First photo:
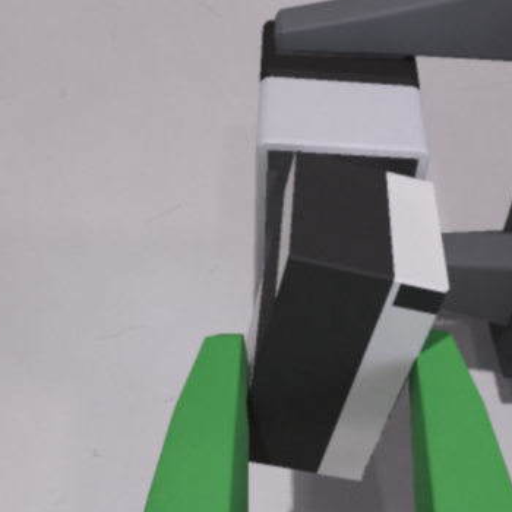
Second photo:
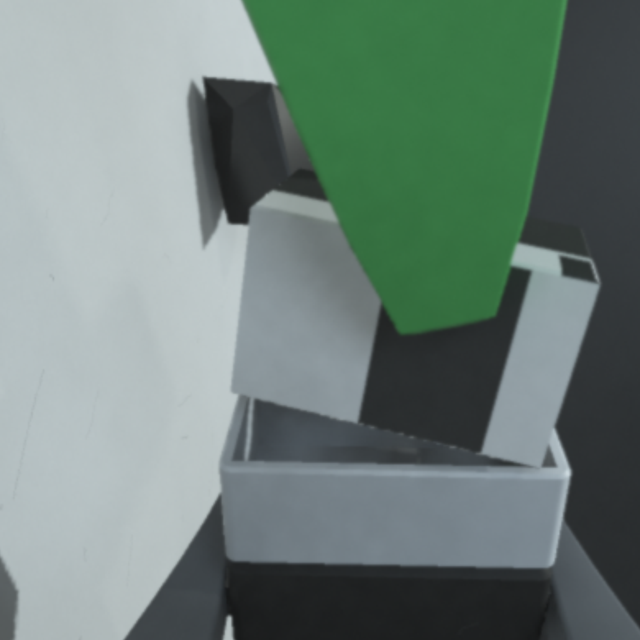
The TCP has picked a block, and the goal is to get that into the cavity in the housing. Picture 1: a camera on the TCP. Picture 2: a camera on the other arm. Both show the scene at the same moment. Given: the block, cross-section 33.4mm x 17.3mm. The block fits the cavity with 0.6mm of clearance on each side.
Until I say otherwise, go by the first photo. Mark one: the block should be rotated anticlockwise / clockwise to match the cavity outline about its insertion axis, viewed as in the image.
anticlockwise
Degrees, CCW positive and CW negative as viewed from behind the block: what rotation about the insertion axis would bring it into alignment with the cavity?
10°
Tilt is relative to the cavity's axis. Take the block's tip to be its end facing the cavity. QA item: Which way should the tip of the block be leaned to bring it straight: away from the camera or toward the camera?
The tip should be leaned 8° toward the camera.
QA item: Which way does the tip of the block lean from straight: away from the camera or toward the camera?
The tip leans 8° away from the camera.
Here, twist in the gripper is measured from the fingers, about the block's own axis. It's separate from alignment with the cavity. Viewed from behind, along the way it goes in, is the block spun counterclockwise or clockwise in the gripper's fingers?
clockwise
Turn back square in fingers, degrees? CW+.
-16°
